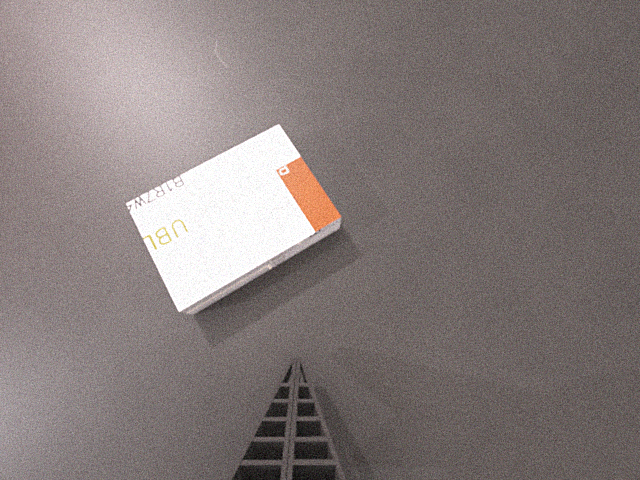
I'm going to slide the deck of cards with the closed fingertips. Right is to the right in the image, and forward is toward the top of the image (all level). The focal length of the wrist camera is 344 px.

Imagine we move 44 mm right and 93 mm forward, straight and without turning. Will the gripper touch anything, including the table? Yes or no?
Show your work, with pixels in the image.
Path of the gripper's tip: [296, 361] to [387, 165]
Height above the table: 12 mm to 12 mm
Nothing is in the way.
Answer: No

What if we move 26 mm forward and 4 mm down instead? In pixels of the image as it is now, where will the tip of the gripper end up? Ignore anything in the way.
[298, 301]

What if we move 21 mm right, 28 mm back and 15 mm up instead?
[351, 447]

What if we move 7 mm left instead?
[280, 361]
